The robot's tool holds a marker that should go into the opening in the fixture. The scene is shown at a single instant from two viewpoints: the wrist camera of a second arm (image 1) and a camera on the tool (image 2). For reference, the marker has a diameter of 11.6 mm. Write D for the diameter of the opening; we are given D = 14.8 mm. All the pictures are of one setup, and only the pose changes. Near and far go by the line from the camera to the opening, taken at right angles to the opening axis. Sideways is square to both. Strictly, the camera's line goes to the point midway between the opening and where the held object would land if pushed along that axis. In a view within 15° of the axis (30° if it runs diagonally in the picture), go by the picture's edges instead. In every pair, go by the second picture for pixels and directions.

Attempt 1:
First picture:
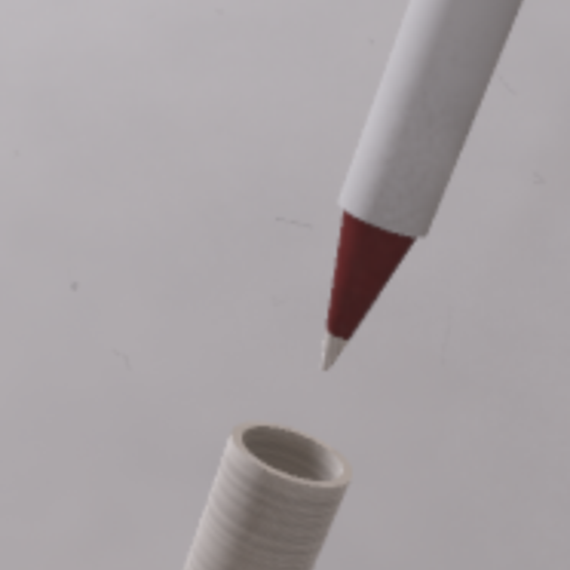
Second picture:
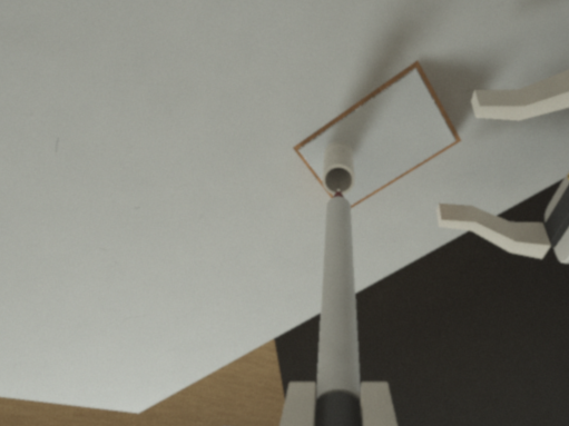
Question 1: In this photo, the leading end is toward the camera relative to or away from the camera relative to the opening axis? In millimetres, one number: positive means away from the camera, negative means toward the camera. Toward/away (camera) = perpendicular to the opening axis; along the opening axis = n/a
0.0

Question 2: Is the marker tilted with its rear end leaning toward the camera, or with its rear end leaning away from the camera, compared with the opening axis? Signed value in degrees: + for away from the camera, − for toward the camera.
0
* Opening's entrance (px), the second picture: (338, 180)

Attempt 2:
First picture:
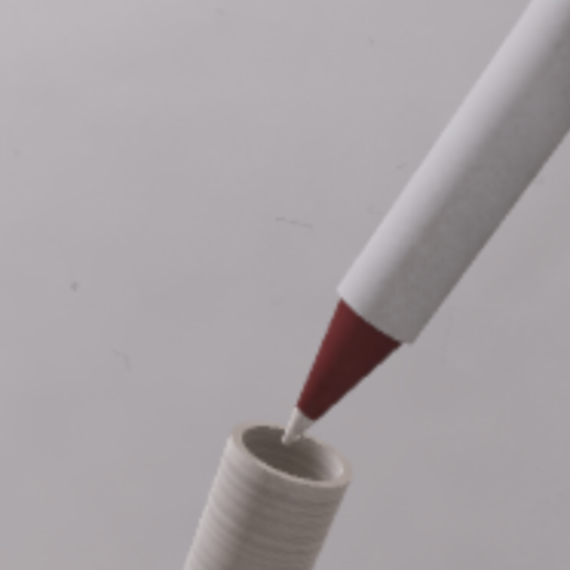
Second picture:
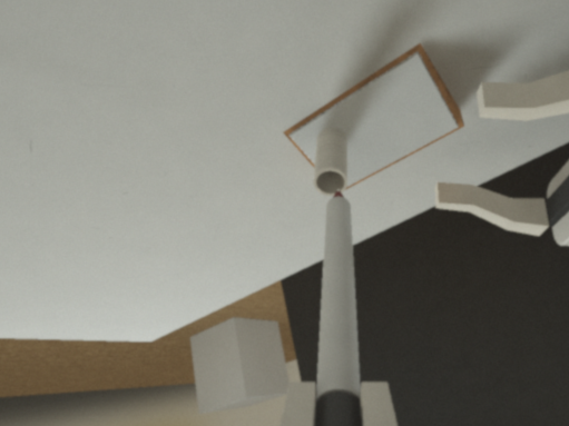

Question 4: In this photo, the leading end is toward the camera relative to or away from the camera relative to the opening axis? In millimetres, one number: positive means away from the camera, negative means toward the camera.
2.4

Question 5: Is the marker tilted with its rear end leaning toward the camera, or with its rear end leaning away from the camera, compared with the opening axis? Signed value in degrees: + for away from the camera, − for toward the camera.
-14
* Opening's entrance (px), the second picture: (330, 182)

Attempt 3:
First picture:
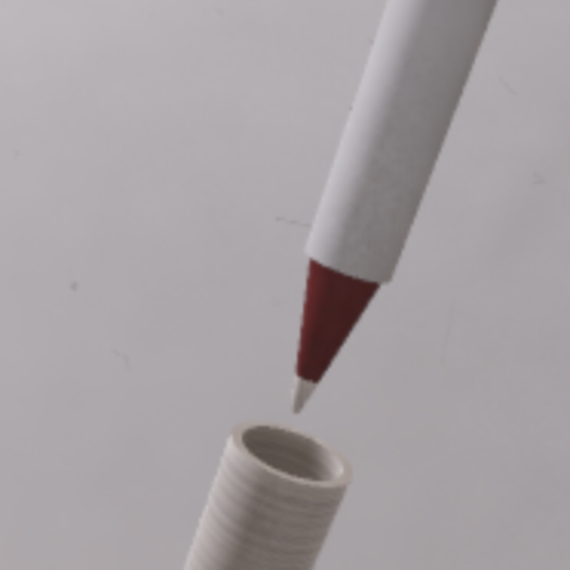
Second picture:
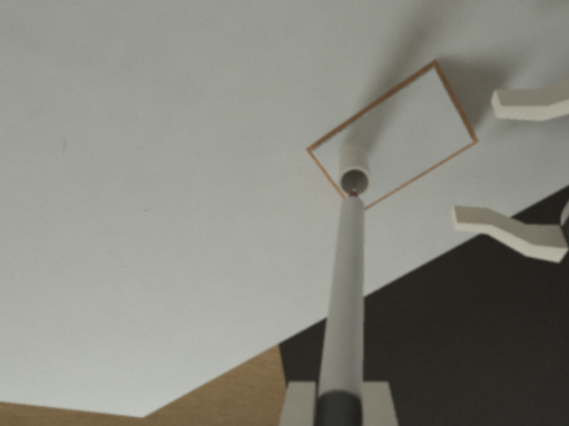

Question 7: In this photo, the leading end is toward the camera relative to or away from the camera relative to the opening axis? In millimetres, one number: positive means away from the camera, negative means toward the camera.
1.5
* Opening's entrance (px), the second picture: (354, 182)

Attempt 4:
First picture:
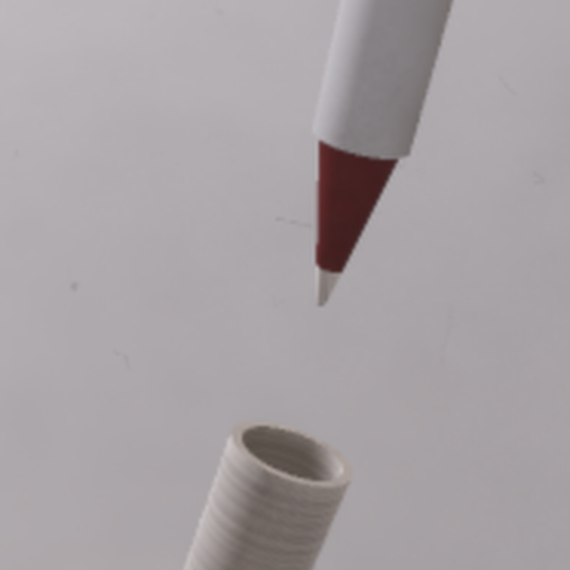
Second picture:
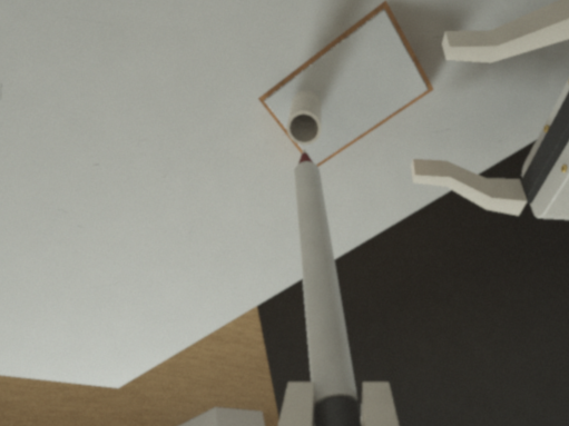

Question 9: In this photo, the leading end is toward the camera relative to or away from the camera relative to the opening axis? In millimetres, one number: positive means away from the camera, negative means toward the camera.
3.6

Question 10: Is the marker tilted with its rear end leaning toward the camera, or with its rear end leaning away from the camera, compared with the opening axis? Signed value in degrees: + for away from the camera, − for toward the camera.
7
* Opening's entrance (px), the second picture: (304, 128)

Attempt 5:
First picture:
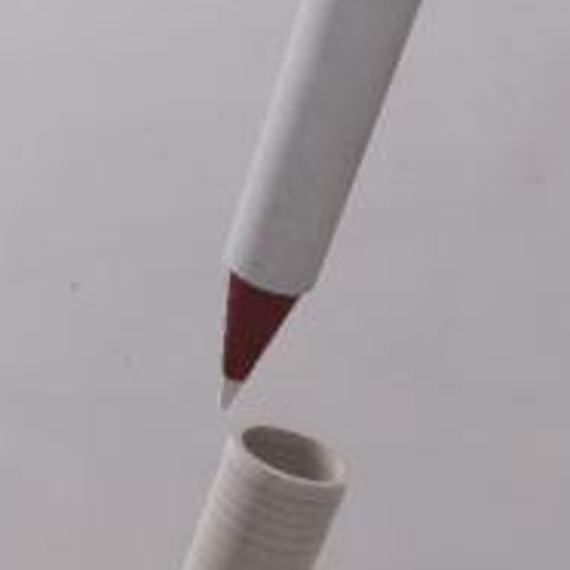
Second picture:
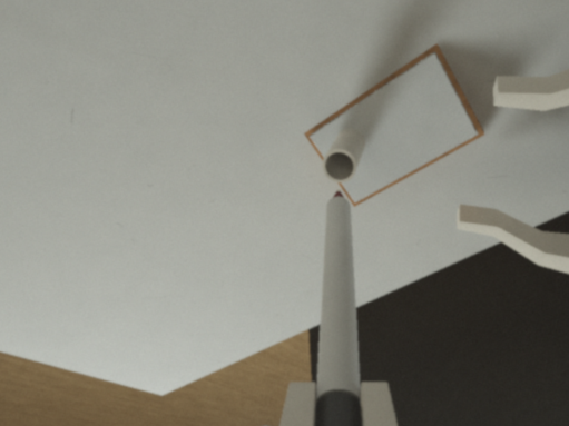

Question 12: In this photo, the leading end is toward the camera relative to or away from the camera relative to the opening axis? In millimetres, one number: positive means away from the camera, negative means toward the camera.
10.3
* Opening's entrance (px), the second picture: (339, 166)

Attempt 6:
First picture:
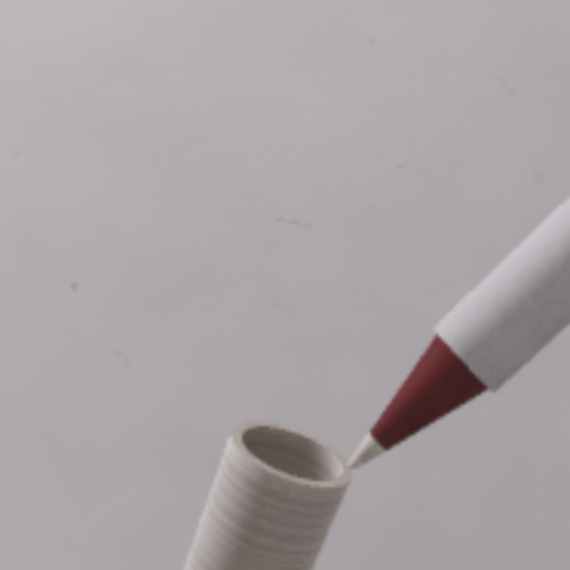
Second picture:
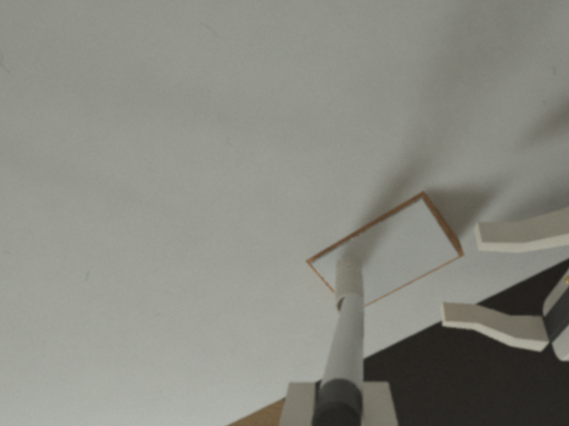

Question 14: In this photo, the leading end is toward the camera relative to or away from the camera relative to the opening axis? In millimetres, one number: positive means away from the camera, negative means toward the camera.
-7.6

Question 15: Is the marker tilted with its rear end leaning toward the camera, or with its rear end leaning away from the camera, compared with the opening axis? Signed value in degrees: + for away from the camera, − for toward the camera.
-27
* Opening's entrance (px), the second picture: (349, 306)
